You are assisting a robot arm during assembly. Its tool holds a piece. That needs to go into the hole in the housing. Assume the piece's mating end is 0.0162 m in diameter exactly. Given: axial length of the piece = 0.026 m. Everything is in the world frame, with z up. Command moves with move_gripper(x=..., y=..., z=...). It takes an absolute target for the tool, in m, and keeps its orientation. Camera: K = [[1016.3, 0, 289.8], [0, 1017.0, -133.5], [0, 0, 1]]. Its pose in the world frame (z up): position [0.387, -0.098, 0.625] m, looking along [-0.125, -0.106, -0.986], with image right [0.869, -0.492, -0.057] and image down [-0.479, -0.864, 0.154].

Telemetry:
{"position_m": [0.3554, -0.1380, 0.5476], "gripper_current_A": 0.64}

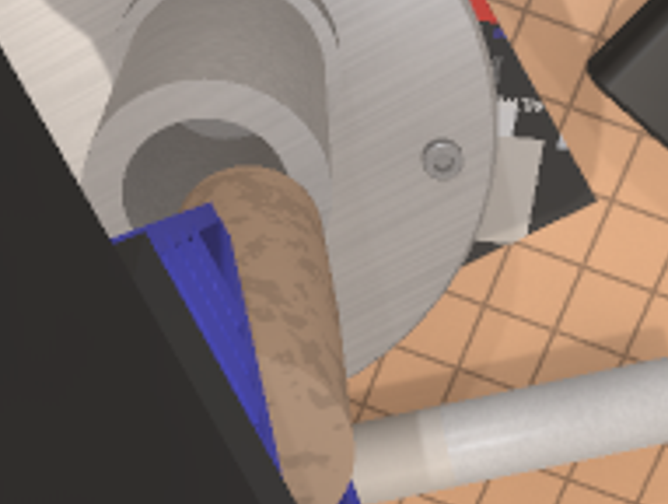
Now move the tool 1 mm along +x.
move_gripper(x=0.3564, y=-0.1380, z=0.5476)
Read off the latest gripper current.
0.64 A
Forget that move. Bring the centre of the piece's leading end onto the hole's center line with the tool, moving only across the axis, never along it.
move_gripper(x=0.3525, y=-0.1343, z=0.5480)
